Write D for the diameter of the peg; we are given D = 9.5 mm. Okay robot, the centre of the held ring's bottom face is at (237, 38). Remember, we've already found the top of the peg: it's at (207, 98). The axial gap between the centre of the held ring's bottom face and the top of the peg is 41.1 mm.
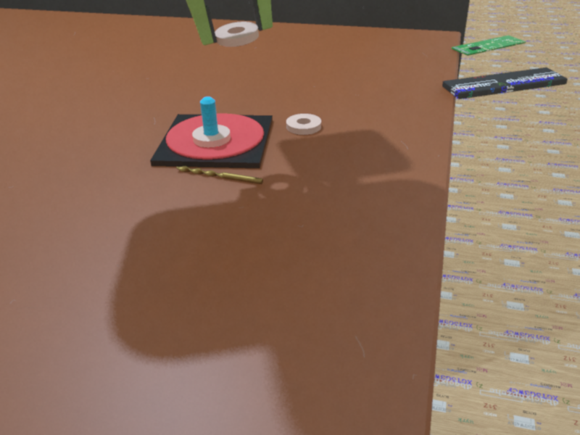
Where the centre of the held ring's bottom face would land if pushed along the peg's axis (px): (242, 106)
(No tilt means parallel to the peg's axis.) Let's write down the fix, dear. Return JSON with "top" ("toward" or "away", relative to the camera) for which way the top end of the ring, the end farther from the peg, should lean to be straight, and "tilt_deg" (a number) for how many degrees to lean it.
{"top": "away", "tilt_deg": 4}
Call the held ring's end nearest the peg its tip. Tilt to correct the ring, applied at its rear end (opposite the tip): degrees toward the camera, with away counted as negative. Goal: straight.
-4°
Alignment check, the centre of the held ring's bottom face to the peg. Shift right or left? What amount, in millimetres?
21.2 mm left
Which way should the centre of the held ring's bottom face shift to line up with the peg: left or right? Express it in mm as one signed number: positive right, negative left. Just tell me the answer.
-21.2
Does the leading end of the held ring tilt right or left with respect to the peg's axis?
Right
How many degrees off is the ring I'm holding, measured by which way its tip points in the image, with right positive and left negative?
6°
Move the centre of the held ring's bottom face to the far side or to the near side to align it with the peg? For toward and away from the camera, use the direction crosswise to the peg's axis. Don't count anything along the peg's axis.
Far side
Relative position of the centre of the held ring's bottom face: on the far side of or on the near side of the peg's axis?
Near side
